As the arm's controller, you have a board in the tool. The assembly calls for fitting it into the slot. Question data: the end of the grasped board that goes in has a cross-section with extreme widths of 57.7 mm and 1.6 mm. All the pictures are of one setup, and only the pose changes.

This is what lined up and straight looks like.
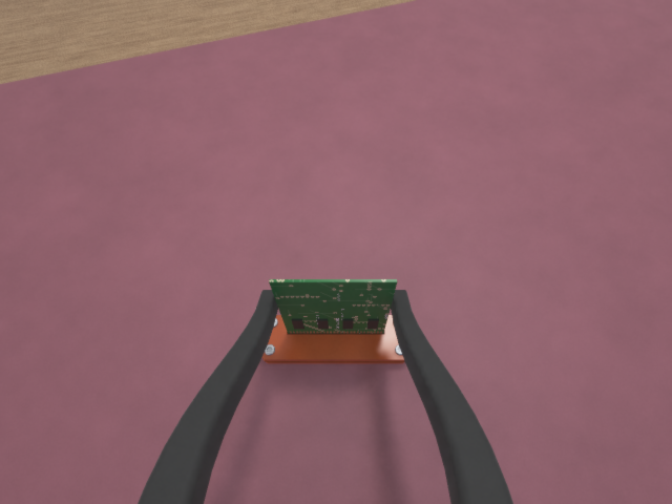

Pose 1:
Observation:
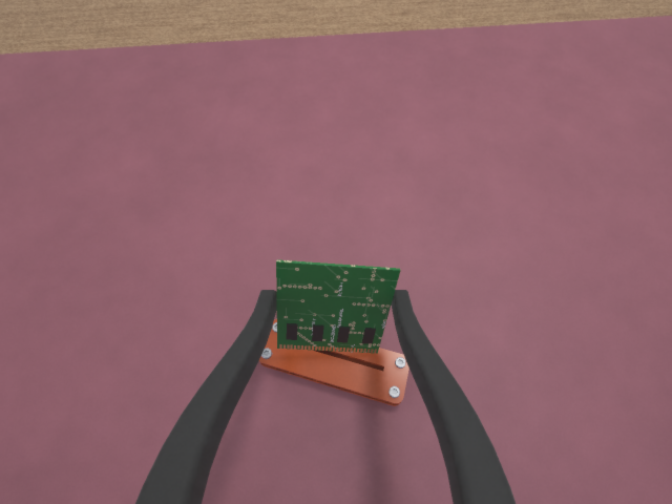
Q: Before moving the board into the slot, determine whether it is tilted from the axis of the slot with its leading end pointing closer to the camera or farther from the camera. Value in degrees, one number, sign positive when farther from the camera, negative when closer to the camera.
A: -17
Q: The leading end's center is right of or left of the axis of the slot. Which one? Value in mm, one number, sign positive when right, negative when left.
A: -3.8
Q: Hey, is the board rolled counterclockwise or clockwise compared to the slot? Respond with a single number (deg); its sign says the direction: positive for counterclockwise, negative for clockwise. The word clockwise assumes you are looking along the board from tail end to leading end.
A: +16
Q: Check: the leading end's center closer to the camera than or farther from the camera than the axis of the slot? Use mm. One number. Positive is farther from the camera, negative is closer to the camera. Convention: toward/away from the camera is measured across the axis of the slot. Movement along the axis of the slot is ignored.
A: +1.3
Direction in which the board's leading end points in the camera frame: [-0.11, 0.77, 0.62]

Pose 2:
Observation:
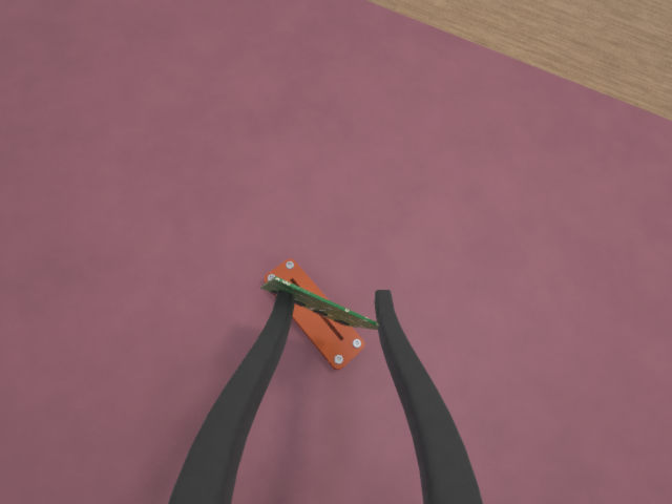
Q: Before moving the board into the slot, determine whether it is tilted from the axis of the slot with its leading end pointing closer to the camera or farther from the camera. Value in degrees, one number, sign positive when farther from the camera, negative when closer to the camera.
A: +16
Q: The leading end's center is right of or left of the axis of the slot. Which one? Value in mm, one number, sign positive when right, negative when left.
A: -8.0
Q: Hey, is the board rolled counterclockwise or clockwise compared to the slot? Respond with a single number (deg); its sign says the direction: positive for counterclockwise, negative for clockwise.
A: +29
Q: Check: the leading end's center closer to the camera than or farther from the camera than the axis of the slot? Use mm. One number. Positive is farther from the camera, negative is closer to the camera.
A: -10.5
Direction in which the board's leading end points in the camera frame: [-0.31, 0.16, 0.94]

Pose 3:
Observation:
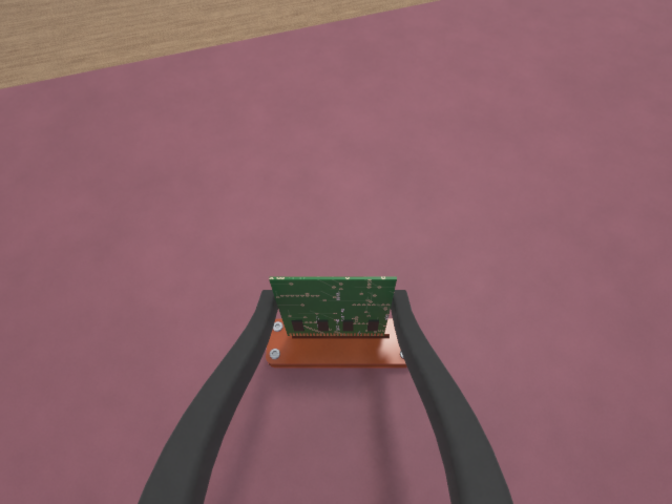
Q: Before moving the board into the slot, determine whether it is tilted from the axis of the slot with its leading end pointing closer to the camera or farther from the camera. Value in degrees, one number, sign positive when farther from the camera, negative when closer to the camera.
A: -2
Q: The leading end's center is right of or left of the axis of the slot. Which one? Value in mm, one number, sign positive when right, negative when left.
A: -2.8
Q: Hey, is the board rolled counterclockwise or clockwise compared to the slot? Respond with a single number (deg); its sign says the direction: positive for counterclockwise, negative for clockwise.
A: 0
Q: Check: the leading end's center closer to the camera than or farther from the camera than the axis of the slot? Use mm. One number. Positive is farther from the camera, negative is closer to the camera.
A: +0.1
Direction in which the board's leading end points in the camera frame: [0.00, 0.58, 0.81]

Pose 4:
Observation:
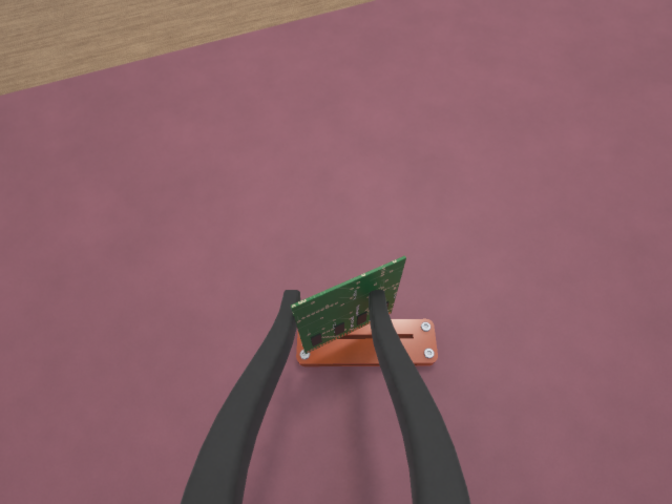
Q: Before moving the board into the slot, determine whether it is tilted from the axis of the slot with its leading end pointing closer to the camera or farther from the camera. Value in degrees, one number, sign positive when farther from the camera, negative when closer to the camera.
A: -3
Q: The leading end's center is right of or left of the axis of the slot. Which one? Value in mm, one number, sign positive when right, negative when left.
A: -10.8
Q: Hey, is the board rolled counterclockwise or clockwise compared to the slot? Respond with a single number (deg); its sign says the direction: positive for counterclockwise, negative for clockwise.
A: +26
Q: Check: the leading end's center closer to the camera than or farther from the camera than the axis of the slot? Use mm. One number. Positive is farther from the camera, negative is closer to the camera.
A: -1.4
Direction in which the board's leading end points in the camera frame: [0.00, 0.55, 0.84]

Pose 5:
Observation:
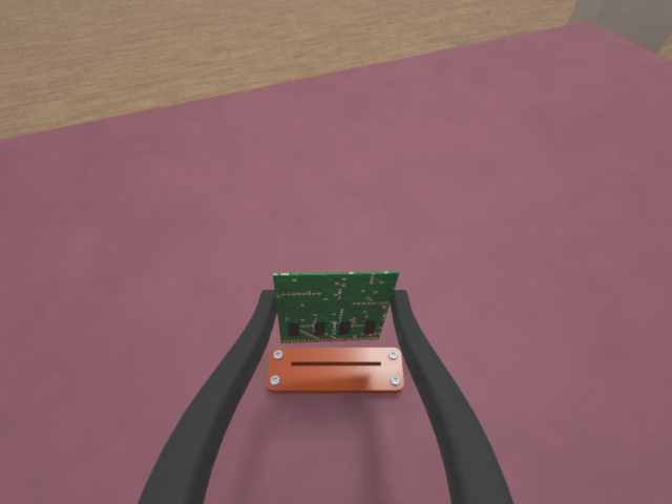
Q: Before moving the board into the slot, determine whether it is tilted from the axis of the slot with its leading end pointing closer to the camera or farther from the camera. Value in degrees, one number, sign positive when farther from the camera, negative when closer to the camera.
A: -3
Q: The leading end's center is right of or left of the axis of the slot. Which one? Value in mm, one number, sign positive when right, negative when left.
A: -2.6
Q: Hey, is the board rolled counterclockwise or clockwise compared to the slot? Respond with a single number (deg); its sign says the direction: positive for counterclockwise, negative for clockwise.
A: +4
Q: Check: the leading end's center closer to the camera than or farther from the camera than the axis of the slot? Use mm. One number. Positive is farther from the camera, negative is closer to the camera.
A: +2.7
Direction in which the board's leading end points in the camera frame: [-0.07, 0.66, 0.75]

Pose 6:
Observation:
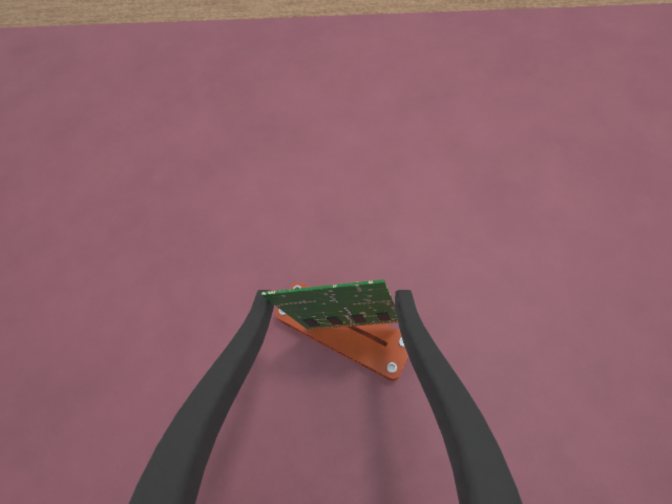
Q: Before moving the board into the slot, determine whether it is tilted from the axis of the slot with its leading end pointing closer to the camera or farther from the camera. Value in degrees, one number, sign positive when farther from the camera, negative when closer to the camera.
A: +2
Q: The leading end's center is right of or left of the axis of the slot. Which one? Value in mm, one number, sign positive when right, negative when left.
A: +5.0
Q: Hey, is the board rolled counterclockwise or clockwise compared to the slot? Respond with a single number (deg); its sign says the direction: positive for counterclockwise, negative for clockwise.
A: +29
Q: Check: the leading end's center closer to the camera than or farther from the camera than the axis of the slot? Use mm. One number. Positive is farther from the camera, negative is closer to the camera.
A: -4.3
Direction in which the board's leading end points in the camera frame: [0.24, 0.44, 0.86]

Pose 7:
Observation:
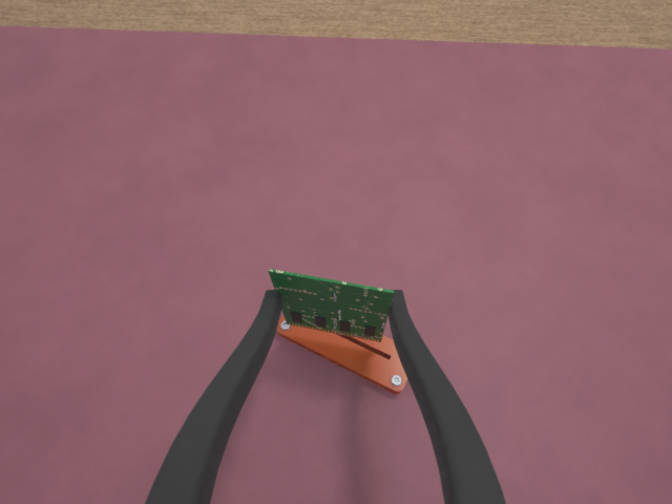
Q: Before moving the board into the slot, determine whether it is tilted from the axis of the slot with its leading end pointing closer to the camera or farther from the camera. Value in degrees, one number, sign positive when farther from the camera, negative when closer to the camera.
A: 0
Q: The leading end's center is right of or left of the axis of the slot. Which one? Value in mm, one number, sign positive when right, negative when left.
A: -8.2
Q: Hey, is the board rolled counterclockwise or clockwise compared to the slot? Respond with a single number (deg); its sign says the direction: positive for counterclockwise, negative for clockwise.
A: +15
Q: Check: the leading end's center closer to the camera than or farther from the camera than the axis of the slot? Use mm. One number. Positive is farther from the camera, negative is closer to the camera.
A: -0.9
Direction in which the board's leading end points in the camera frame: [0.00, 0.55, 0.84]
